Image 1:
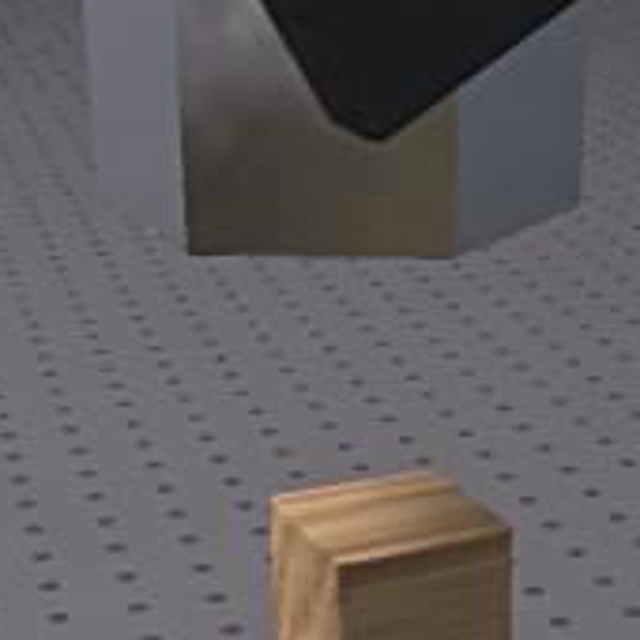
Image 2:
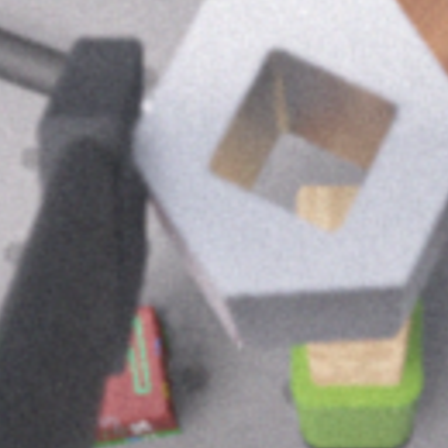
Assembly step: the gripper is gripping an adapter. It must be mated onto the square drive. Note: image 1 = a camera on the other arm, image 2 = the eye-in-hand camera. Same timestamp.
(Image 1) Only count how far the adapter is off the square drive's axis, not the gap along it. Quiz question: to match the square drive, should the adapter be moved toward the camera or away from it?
Toward it

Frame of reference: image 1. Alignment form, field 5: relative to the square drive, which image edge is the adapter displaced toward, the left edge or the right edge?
Left edge

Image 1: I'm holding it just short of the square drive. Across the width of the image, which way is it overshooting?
To the left.

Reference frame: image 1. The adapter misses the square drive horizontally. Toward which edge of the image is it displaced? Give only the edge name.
left
